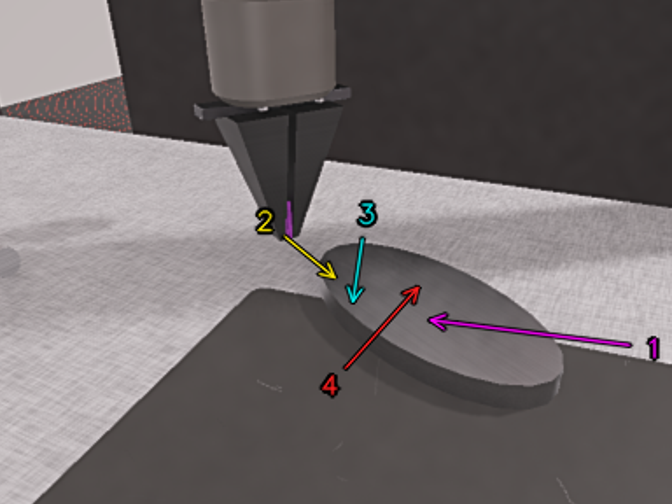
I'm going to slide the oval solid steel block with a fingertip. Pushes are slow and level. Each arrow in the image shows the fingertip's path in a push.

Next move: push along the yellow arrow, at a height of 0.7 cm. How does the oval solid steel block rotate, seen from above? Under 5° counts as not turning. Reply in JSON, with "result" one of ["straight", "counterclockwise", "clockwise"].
{"result": "straight"}
